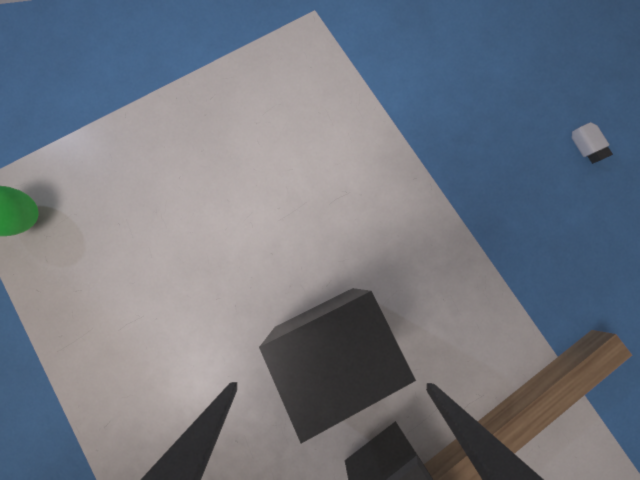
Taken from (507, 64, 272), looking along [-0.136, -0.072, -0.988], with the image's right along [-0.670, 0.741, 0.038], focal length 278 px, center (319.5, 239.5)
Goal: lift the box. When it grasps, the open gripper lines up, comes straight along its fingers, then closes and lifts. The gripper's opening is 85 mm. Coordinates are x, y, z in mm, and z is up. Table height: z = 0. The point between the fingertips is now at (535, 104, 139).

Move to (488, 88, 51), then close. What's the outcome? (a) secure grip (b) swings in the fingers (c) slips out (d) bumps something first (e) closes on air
c
